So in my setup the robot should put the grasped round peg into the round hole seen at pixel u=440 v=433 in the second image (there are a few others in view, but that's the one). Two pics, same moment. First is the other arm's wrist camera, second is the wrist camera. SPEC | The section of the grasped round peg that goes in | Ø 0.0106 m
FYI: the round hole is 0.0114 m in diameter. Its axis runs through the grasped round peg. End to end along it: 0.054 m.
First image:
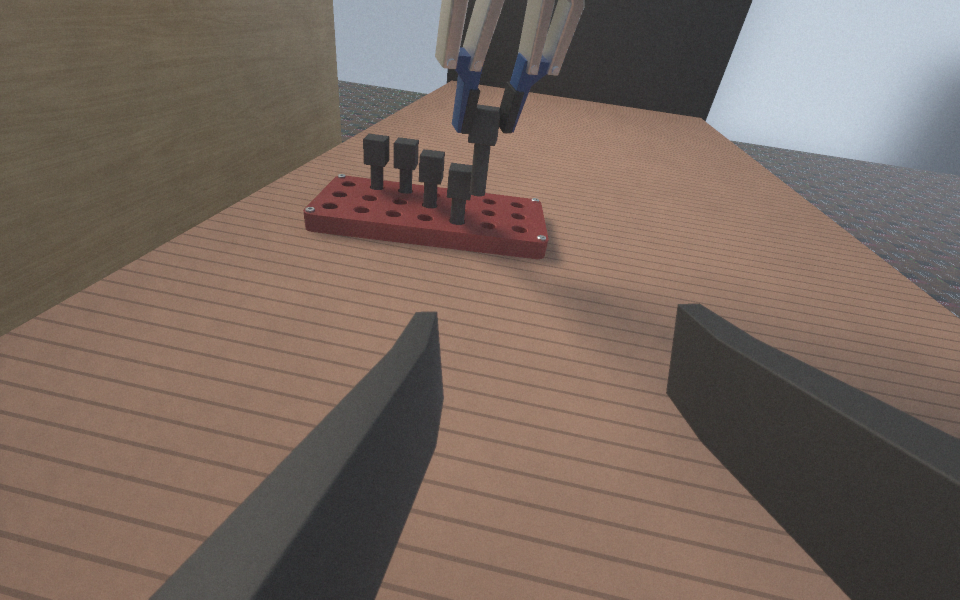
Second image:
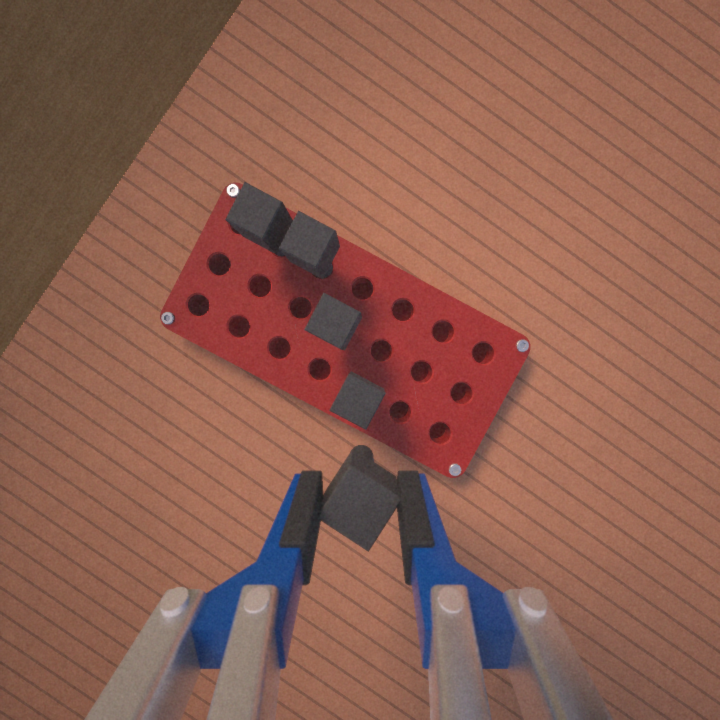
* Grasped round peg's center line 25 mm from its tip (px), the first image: (481, 156)
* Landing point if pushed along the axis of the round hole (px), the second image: (362, 438)
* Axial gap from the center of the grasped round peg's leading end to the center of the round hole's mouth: 31.8 mm
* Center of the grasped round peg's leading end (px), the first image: (477, 193)
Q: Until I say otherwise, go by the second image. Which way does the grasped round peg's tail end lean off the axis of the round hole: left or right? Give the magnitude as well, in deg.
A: 0.8° right
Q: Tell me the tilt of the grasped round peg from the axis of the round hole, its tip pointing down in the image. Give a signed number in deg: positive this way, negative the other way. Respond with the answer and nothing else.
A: 2.8
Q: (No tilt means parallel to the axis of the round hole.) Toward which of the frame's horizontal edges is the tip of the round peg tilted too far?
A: Toward the bottom edge
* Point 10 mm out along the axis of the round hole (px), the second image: (444, 438)
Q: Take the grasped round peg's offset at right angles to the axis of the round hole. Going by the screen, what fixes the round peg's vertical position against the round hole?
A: Bring it higher
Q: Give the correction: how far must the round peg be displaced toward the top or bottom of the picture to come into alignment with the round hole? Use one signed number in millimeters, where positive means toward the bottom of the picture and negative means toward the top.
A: -2.7 mm
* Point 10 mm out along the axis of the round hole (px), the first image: (522, 216)
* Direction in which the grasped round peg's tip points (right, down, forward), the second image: [-0.01, 0.02, 1.00]
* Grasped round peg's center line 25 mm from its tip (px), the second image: (360, 475)
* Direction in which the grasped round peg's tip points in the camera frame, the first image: [-0.10, 0.85, 0.52]
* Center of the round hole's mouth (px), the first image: (519, 229)
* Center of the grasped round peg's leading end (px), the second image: (361, 457)
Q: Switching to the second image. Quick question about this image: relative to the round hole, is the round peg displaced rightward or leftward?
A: It's displaced leftward.
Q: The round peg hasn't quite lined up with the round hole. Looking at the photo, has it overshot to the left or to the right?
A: It has overshot to the left.
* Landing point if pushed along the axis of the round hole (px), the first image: (472, 236)
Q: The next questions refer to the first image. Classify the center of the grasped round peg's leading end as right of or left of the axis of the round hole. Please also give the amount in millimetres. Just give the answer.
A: 33.8 mm left
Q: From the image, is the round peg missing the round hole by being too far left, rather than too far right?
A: Yes
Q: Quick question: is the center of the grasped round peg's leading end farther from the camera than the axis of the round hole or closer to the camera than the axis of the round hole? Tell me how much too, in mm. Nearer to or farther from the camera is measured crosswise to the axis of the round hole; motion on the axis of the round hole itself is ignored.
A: 23.6 mm closer
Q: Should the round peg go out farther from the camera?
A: Yes
